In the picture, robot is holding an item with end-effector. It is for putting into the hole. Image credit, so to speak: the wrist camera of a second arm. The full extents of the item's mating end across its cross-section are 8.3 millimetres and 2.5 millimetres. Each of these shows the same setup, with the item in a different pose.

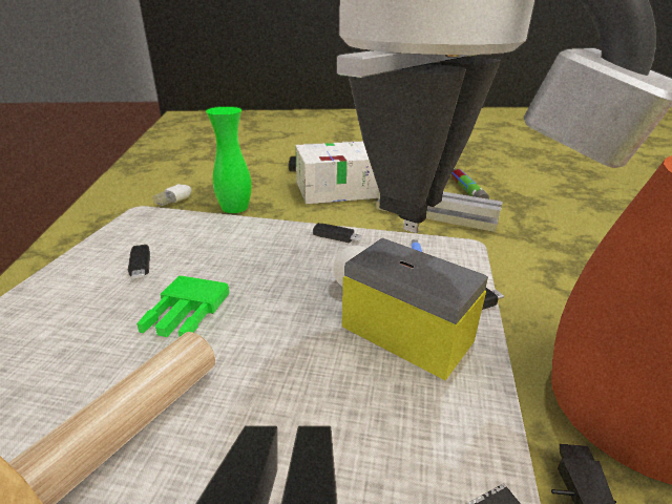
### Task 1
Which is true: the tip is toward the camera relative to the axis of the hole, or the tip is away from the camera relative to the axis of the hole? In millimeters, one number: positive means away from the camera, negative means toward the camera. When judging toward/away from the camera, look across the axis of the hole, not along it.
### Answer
0.0
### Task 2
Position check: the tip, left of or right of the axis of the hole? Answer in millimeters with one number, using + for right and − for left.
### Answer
0.0
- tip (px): (410, 230)
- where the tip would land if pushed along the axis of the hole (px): (406, 264)
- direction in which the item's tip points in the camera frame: [-0.01, 0.86, 0.51]
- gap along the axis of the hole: 20.3 mm

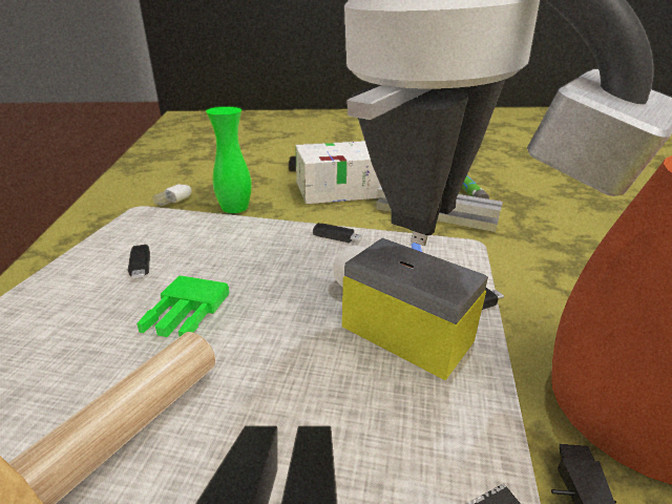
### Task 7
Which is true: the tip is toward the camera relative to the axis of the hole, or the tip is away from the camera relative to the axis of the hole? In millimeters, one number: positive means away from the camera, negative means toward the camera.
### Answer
+3.3
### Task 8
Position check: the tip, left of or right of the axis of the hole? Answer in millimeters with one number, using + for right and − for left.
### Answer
+4.5
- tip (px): (418, 243)
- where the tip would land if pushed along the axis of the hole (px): (415, 262)
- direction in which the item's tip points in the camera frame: [-0.13, 0.91, 0.40]
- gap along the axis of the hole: 11.7 mm

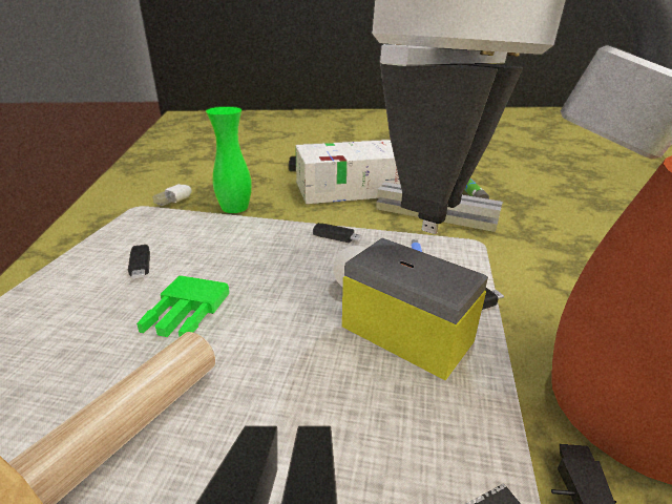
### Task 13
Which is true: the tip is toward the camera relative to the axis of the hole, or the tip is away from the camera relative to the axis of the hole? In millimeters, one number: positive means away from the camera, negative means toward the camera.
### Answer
+3.0
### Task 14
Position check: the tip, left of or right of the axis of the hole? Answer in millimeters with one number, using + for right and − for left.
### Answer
+9.2
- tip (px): (429, 231)
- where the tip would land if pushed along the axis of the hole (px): (424, 263)
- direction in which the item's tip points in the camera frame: [-0.06, 0.89, 0.45]
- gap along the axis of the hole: 19.3 mm
